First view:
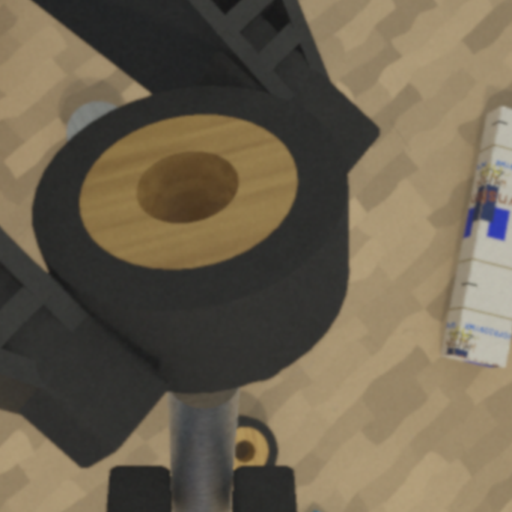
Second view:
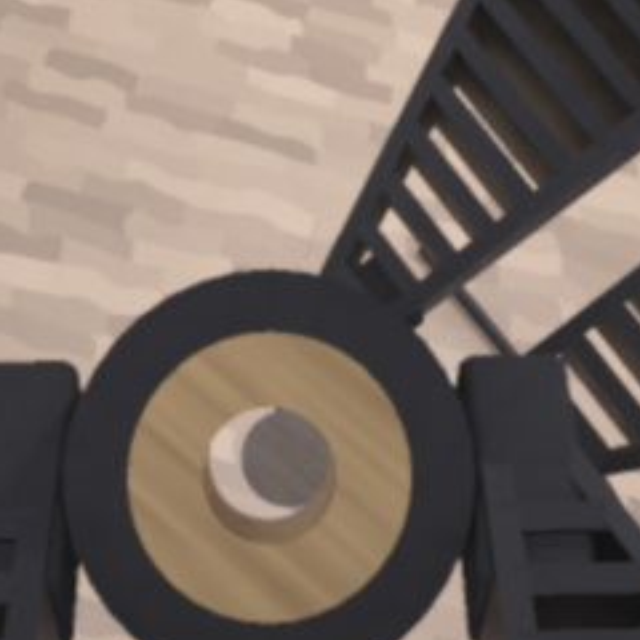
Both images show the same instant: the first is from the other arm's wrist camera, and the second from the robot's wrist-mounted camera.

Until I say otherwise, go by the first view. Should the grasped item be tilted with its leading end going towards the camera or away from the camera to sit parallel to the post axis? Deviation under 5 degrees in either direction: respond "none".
none
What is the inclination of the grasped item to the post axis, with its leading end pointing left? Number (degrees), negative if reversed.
-8
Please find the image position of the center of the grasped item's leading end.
(205, 278)
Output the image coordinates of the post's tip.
(203, 377)
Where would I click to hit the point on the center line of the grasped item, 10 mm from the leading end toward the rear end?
(192, 213)
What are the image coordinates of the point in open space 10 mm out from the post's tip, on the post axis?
(204, 328)
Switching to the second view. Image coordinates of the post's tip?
(288, 457)
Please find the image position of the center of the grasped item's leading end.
(269, 456)
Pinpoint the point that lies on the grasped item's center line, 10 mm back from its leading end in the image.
(269, 470)
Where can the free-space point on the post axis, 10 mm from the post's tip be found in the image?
(279, 457)
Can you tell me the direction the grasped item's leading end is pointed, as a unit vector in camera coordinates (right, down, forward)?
[-0.02, 0.14, 0.99]
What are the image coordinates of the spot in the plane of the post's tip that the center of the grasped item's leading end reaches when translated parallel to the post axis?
(288, 458)
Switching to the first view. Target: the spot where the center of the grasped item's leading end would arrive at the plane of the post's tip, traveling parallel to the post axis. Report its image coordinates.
(203, 377)
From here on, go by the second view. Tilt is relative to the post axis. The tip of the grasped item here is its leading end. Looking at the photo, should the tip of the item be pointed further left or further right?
It should be pointed further right.
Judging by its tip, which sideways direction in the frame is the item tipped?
Left
